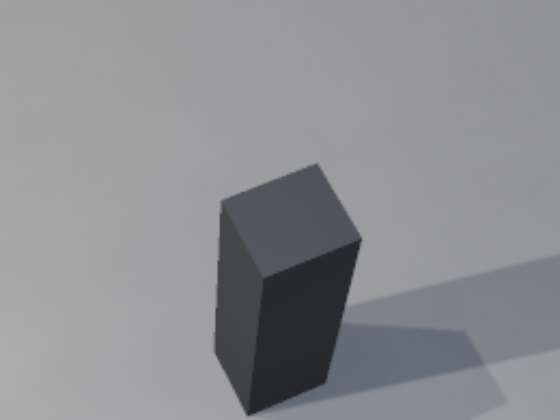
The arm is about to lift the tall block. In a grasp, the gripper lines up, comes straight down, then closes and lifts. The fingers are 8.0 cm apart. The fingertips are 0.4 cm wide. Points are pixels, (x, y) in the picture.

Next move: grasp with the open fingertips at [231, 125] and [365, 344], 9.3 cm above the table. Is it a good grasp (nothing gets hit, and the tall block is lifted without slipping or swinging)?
Yes.
